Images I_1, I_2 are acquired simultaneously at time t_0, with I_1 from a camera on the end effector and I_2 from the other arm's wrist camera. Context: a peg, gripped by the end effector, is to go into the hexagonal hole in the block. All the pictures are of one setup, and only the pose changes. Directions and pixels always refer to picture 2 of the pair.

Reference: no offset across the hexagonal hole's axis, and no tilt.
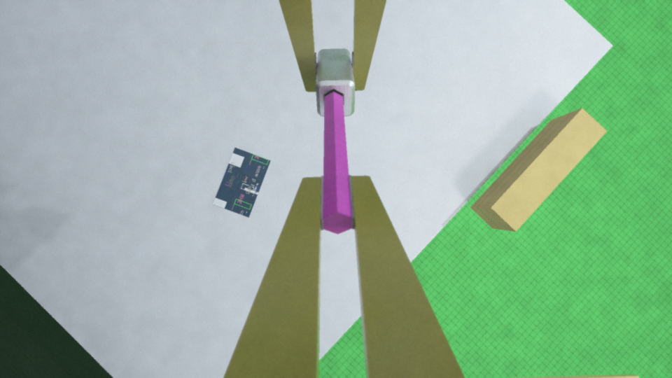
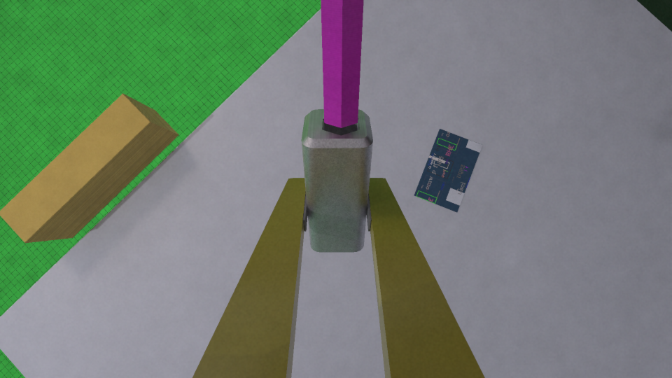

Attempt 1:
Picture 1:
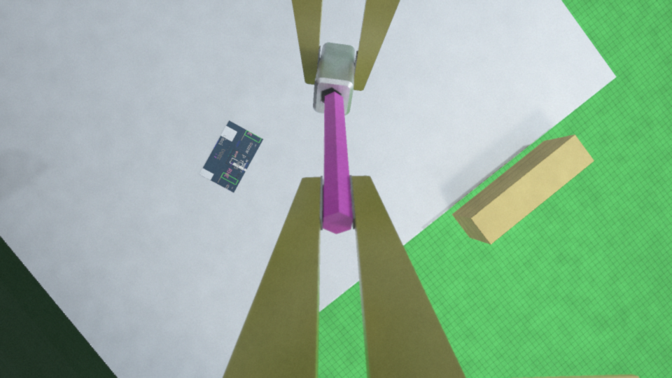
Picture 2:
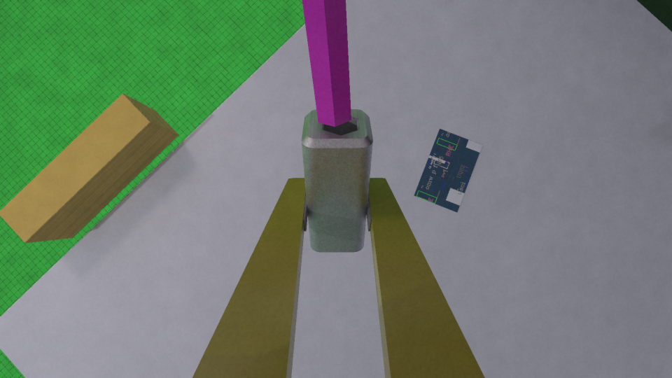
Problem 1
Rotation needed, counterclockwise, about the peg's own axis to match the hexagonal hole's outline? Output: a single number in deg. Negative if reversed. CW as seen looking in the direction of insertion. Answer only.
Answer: -2

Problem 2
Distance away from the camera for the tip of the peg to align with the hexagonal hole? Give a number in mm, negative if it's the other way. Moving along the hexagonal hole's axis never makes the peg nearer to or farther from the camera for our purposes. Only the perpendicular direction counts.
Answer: -0.5

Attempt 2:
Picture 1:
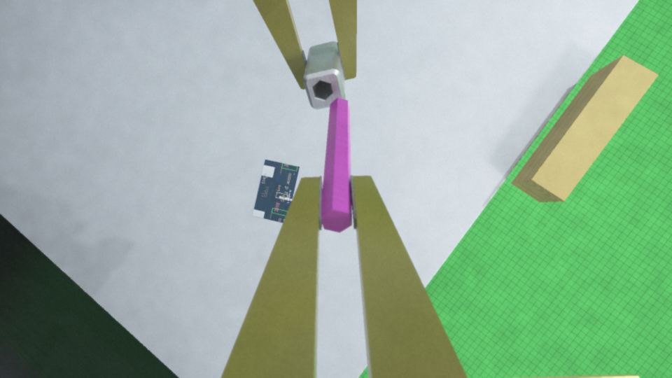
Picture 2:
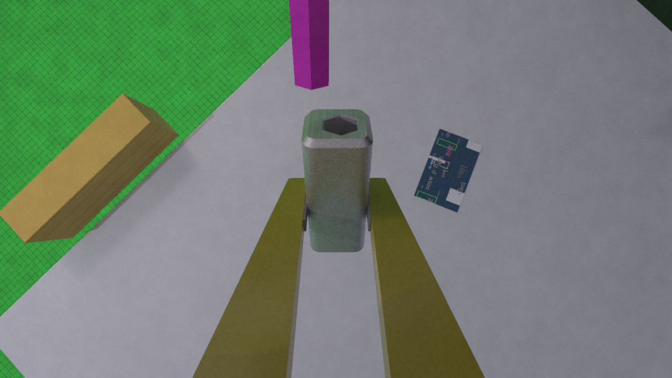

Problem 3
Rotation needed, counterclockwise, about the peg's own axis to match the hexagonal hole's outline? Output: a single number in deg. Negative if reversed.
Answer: 0

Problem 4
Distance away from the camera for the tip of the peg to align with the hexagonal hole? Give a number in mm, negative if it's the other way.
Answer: -6.6

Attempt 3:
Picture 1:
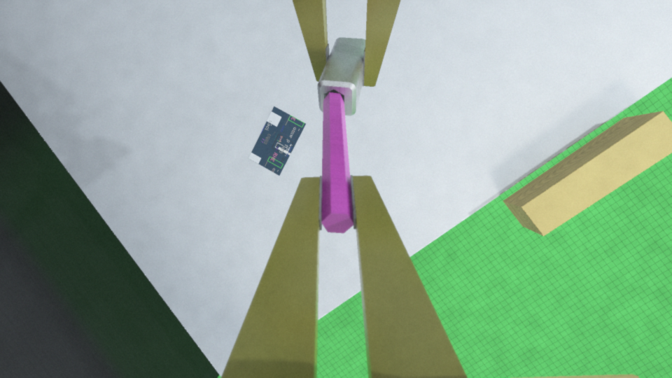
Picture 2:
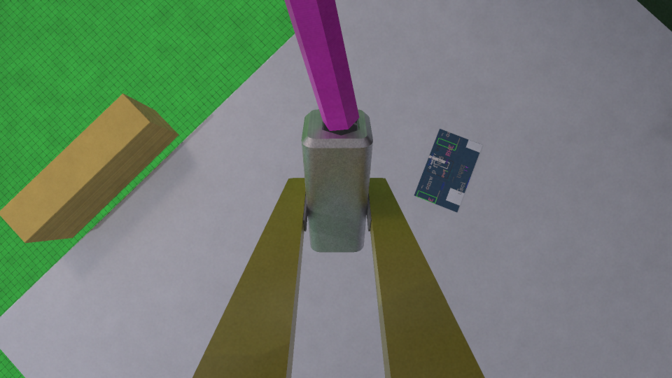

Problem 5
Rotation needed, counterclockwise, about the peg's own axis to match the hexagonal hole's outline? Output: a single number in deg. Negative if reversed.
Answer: -22

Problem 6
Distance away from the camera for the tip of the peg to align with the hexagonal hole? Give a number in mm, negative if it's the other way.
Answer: -0.1
